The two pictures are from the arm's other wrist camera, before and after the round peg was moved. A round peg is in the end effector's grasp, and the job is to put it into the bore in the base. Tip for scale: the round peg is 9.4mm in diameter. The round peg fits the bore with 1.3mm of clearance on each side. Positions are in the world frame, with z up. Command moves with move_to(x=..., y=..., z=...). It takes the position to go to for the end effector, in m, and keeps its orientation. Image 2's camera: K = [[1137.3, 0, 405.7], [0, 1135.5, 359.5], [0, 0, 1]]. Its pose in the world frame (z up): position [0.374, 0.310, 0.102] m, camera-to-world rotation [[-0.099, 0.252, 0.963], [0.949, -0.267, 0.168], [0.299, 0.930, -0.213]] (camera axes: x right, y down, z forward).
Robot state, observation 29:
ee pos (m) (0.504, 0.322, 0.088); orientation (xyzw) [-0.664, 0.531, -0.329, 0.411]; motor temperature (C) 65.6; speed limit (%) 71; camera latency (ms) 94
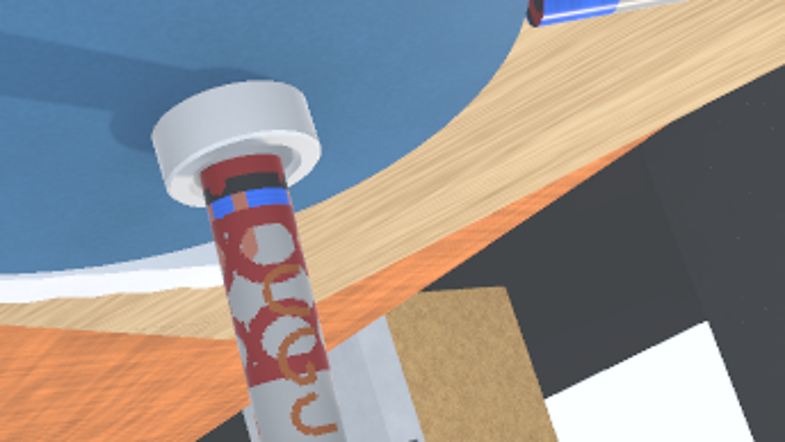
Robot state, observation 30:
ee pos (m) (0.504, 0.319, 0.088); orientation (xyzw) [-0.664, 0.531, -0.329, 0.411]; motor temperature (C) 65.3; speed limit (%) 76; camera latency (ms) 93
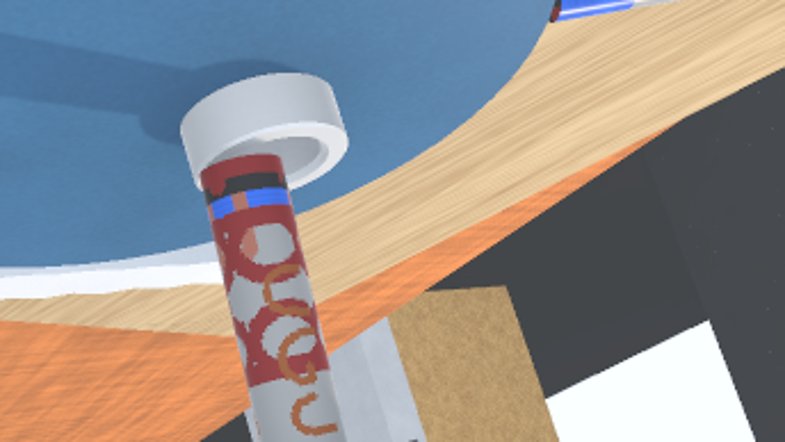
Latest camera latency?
93 ms
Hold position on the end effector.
move_to(x=0.504, y=0.319, z=0.088)
